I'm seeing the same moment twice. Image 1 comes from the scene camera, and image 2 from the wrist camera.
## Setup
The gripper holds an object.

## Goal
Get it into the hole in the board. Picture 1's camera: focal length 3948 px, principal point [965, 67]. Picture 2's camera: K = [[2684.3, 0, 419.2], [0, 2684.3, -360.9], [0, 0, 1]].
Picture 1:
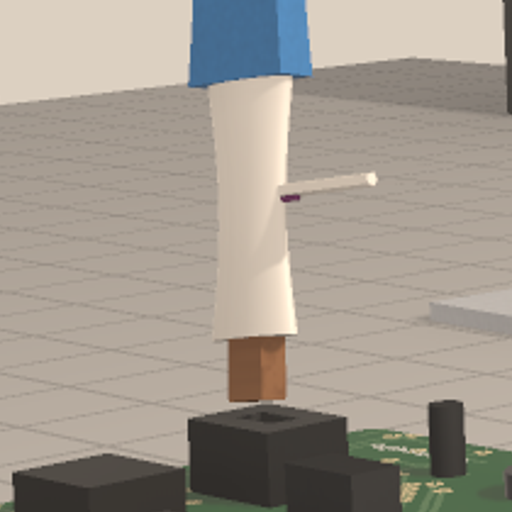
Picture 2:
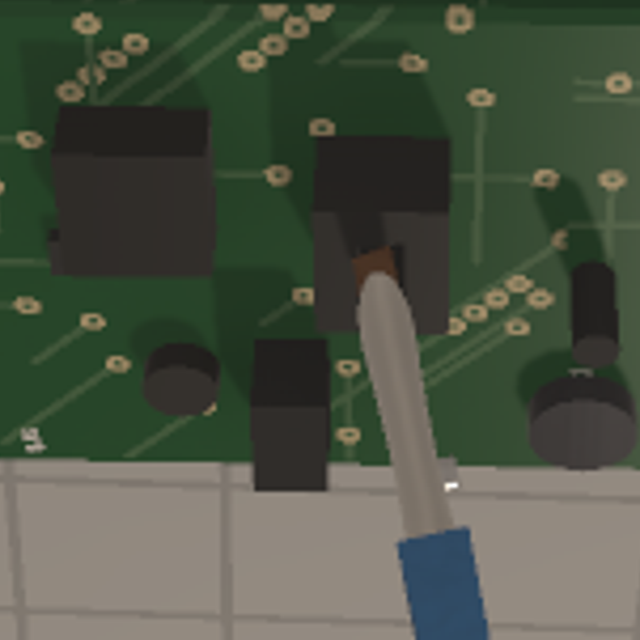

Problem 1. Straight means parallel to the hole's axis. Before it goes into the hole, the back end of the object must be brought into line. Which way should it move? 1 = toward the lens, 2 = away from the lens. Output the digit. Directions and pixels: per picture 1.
1
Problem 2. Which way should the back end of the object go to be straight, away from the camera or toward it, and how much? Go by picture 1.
Toward the camera, 13 degrees.
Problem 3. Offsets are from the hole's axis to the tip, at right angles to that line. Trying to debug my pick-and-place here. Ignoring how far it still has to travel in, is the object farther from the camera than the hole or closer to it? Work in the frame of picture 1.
Farther
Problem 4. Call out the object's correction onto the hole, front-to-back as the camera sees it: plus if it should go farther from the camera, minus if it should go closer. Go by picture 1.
-0.7 mm
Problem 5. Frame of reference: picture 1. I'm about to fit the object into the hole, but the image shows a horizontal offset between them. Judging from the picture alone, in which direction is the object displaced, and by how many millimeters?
Left, 0.9 mm.
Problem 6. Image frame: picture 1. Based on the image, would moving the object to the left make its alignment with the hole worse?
Yes
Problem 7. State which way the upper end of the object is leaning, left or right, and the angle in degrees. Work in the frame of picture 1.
Right, 2 degrees
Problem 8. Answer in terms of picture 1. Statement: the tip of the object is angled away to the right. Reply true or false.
false
